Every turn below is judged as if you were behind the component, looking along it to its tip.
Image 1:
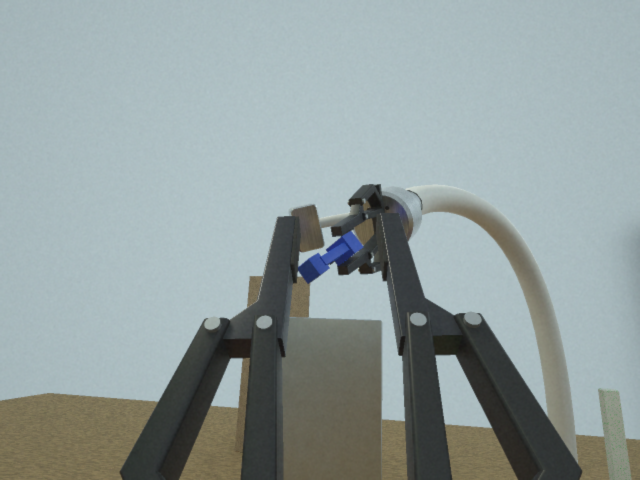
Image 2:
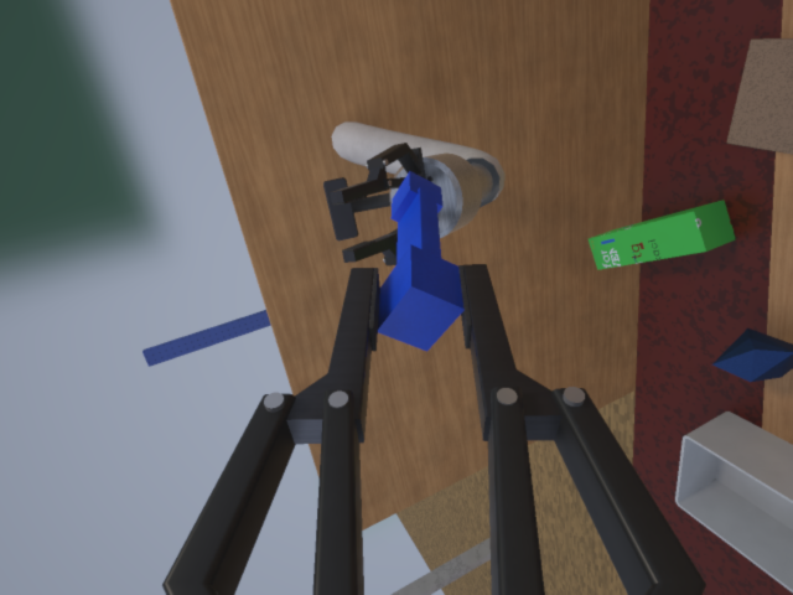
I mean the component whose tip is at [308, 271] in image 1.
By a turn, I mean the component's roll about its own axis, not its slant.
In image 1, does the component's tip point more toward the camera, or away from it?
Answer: toward
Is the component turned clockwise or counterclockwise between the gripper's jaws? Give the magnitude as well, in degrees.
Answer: clockwise, 32 degrees
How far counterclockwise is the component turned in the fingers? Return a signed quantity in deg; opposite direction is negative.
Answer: -32
